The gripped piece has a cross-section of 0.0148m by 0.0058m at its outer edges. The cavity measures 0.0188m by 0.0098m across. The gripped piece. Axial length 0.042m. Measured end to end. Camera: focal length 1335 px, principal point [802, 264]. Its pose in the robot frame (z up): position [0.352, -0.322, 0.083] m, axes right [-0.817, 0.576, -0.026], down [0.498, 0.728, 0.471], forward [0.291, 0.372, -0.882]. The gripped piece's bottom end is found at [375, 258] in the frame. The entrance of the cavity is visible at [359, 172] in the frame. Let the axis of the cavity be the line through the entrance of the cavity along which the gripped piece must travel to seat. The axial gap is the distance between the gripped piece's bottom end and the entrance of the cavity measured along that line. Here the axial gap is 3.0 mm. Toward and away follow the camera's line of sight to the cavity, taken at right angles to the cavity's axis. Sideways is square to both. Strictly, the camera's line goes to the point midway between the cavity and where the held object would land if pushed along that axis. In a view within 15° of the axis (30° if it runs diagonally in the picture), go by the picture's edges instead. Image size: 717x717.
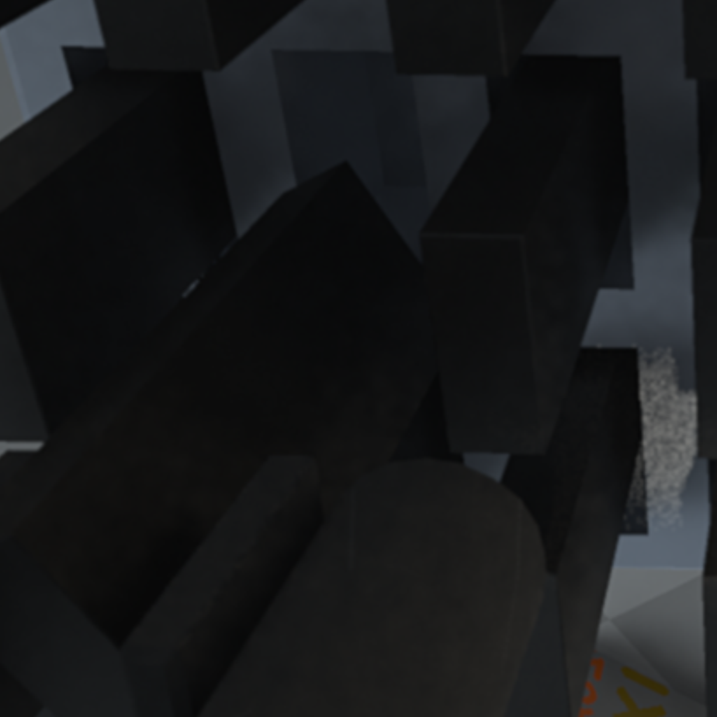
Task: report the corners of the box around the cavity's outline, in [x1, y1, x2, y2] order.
[270, 49, 440, 285]

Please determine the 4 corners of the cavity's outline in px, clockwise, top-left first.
[270, 49], [408, 51], [440, 285], [314, 283]

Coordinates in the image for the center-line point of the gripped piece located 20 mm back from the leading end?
[266, 408]

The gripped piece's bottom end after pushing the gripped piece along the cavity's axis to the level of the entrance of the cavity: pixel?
[387, 240]

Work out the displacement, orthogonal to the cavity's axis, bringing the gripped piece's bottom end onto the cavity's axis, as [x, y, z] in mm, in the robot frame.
[-2.2, -5.3, 0.0]

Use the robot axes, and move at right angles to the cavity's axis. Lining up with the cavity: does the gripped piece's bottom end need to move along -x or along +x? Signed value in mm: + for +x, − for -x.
-2

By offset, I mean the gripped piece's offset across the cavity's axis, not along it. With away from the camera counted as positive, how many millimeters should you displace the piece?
-4 mm

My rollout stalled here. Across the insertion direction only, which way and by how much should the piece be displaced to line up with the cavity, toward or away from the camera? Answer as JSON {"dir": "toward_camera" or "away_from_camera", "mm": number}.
{"dir": "toward_camera", "mm": 4}

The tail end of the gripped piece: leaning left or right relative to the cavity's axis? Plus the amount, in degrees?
1 degree left

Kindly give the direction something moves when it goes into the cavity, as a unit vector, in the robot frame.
[0.00, 0.00, -1.00]

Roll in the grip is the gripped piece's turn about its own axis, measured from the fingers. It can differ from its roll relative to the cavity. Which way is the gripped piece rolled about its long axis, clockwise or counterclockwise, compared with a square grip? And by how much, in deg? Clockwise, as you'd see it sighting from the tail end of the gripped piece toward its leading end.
28 degrees counterclockwise

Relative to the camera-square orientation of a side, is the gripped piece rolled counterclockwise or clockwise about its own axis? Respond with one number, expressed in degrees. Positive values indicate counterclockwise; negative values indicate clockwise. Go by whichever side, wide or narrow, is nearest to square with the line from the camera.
-24

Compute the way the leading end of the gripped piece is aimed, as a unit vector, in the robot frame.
[0.00, 0.02, -1.00]

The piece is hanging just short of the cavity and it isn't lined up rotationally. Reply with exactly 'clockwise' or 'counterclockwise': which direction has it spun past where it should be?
counterclockwise

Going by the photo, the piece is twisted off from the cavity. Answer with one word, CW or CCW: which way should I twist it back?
CW

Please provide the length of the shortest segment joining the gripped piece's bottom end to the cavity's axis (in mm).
6
